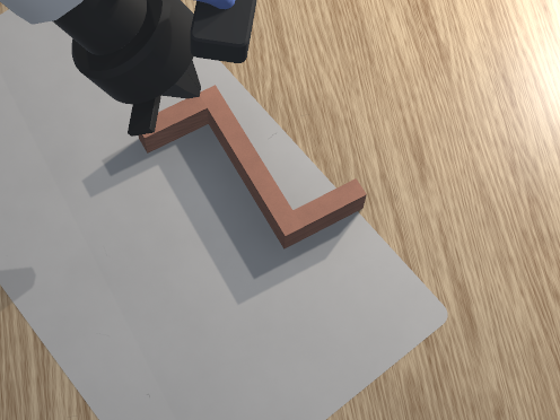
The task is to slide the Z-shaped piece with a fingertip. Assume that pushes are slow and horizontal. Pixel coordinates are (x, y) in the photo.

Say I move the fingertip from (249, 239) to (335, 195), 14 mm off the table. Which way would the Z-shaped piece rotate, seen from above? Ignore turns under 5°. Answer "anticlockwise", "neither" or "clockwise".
anticlockwise
